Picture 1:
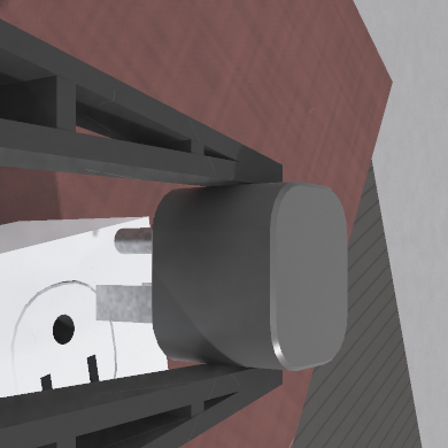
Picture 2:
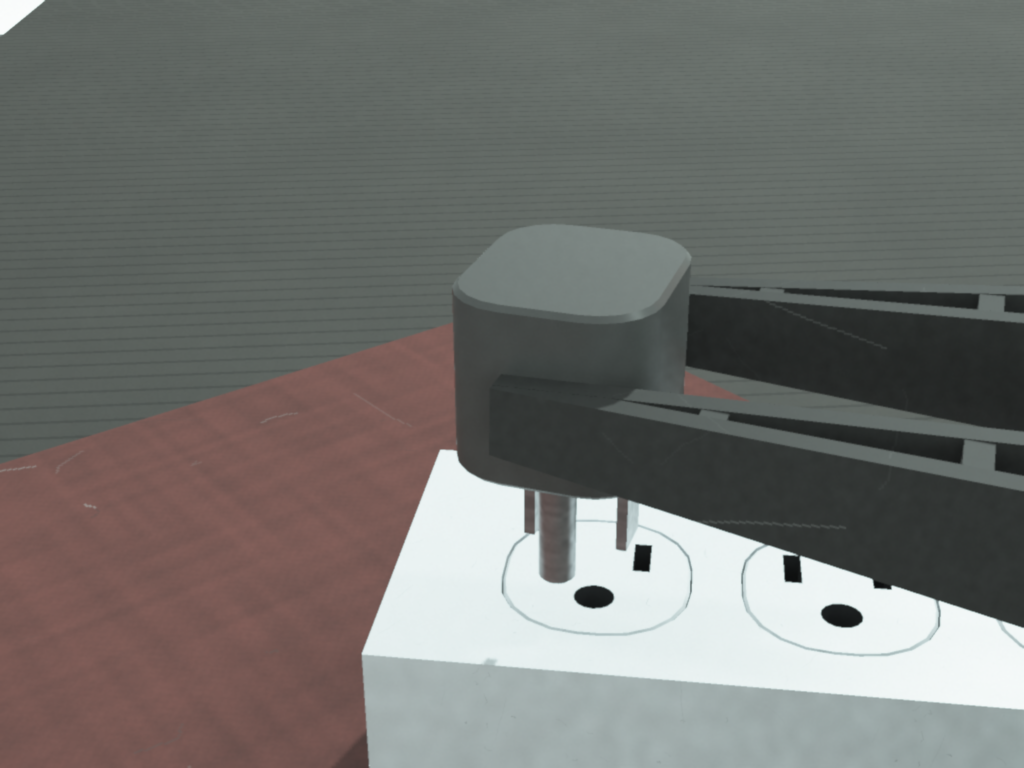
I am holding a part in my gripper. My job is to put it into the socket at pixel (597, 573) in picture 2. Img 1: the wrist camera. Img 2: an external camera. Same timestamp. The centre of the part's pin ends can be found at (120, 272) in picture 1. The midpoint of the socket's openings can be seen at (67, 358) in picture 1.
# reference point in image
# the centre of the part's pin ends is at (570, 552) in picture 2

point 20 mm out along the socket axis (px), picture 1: (147, 365)
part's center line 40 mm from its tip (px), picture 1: (312, 275)
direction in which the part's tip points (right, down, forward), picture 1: [-0.83, 0.00, 0.56]
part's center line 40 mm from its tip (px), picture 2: (574, 268)
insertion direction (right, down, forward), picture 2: [0.01, 0.90, 0.44]
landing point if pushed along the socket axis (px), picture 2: (568, 640)
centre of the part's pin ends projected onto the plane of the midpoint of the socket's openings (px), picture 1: (64, 272)
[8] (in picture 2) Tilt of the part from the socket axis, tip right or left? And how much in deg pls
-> 0°
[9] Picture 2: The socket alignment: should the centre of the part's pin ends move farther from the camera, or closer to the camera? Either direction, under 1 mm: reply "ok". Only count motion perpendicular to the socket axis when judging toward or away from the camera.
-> farther
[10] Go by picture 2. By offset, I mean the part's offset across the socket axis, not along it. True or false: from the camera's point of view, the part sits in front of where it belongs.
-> True
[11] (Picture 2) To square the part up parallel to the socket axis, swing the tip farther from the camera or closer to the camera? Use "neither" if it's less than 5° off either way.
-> neither
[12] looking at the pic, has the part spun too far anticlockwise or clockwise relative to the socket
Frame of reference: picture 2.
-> clockwise
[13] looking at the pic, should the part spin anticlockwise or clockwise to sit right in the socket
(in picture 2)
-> anticlockwise
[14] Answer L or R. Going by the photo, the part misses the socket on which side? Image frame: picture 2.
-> L
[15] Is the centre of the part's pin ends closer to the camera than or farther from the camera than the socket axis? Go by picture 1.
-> closer
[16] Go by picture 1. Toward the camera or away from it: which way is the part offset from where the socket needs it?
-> Toward
